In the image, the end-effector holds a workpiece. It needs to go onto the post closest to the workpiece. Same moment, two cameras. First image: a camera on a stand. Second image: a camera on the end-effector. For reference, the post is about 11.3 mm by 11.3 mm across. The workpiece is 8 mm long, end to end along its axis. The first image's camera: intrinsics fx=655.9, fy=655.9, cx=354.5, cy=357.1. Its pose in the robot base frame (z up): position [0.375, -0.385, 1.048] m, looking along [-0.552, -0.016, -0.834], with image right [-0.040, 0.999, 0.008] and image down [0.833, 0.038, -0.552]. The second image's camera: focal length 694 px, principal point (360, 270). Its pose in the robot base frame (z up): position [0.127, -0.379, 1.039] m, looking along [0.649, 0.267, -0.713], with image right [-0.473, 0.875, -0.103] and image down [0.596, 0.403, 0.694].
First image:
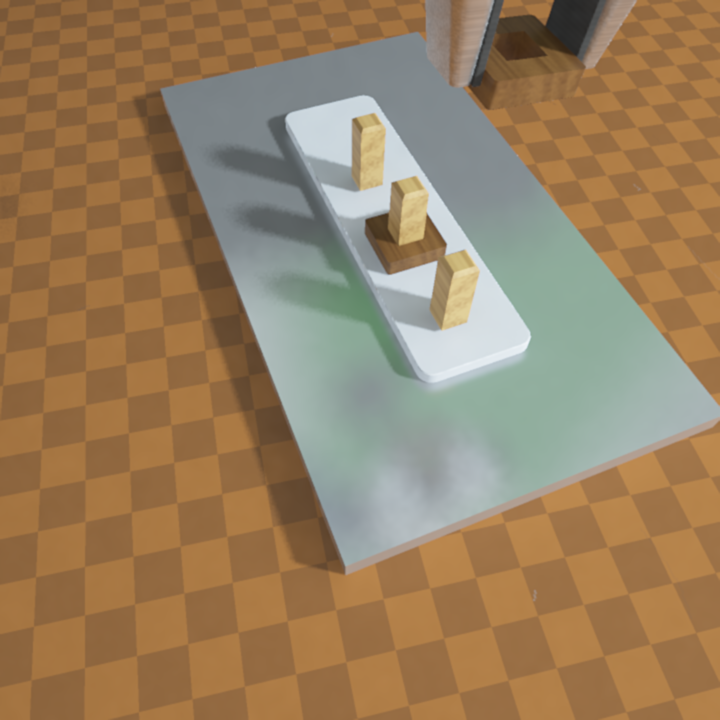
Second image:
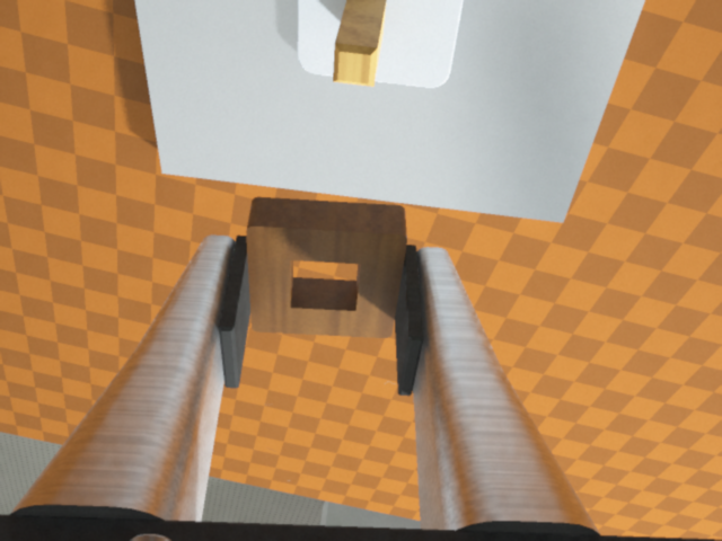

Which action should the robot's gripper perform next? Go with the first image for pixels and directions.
Swing the workpiece's back end 5 degrees left and 4 degrees closer to the camera, pivoting on its leading end. Move the workpiece 2 mm left and 2 mm closer to the camera. Then slide it straight on.
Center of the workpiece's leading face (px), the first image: (506, 75)
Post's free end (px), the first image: (459, 261)
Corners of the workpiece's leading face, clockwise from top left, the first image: (439, 53), (524, 42), (576, 97), (487, 111)
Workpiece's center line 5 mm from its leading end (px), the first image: (512, 57)
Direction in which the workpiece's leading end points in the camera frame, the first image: [-0.10, 0.58, 0.81]
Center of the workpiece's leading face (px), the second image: (326, 255)
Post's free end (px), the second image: (354, 68)
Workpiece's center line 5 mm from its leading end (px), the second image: (325, 274)
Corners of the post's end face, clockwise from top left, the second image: (339, 51), (370, 55), (368, 83), (337, 80)
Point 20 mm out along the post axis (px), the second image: (345, 108)
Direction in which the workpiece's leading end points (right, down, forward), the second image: [0.00, -0.70, 0.71]
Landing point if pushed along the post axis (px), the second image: (364, 69)
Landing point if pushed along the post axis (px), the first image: (466, 258)
